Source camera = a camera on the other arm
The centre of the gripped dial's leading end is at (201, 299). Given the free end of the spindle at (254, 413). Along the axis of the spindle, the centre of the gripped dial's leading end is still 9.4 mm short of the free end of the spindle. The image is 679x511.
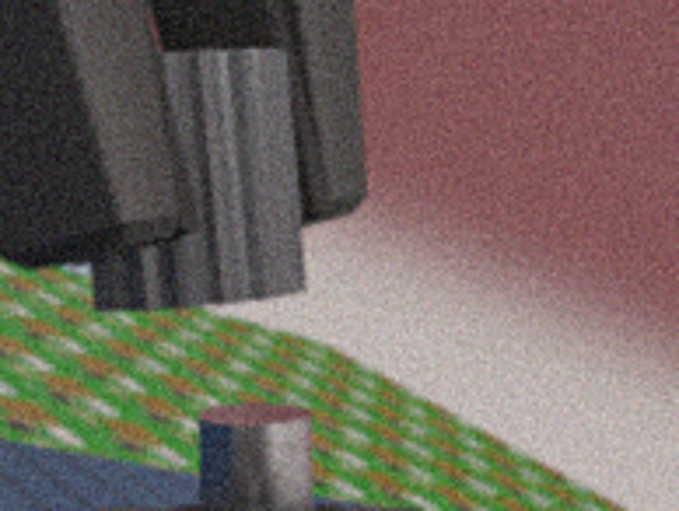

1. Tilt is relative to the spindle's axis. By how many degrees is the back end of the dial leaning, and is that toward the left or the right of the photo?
5°, toward the left.

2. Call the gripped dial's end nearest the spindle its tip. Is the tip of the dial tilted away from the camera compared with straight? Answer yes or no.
no

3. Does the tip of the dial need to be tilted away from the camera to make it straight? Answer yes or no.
yes

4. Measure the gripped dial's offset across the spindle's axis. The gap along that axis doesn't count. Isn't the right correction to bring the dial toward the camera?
No

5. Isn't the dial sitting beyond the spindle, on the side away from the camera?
No

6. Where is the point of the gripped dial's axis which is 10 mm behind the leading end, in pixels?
(187, 165)

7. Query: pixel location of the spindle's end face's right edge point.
(311, 412)

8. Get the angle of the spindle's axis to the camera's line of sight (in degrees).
79

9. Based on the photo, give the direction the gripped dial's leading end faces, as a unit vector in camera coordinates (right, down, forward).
[0.08, 0.98, 0.19]

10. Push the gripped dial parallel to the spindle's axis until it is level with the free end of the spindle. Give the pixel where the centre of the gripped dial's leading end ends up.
(204, 421)

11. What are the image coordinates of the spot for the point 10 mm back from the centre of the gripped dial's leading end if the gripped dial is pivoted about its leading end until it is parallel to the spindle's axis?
(197, 165)
